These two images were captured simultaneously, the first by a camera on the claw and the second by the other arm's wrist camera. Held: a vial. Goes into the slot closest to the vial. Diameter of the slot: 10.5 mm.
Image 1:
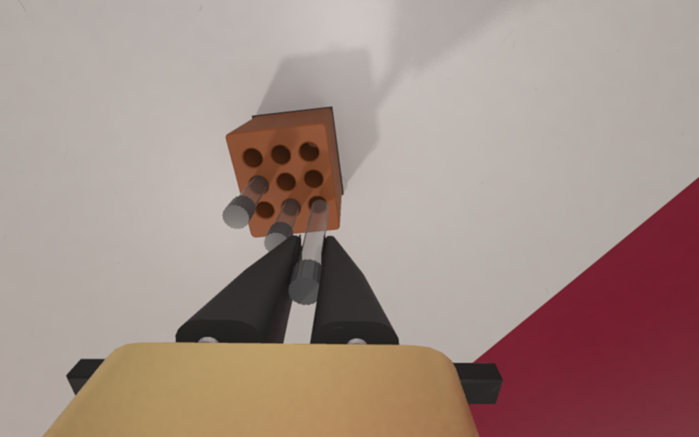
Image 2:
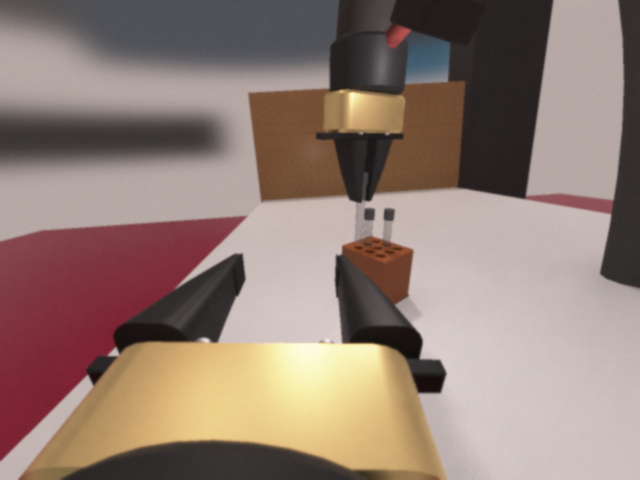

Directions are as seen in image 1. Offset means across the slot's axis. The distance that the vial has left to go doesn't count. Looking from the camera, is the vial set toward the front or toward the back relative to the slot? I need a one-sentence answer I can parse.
It is set toward the front.

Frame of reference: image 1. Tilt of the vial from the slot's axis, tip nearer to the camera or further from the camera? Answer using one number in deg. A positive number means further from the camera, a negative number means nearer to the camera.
1

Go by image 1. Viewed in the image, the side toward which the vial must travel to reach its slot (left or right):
Left

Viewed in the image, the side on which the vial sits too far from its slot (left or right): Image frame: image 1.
Right

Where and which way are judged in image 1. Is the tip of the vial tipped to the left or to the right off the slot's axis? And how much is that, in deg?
0°
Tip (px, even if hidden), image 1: (320, 207)
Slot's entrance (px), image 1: (317, 205)
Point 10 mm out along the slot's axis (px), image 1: (316, 212)
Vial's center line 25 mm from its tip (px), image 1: (316, 227)
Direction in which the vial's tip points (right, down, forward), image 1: [-0.01, -0.41, 0.91]
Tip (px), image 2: (358, 242)
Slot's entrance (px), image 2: (358, 247)
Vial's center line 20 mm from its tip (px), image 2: (359, 224)
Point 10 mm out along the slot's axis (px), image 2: (359, 239)
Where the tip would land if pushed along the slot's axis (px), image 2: (358, 248)
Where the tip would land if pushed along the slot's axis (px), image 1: (321, 202)
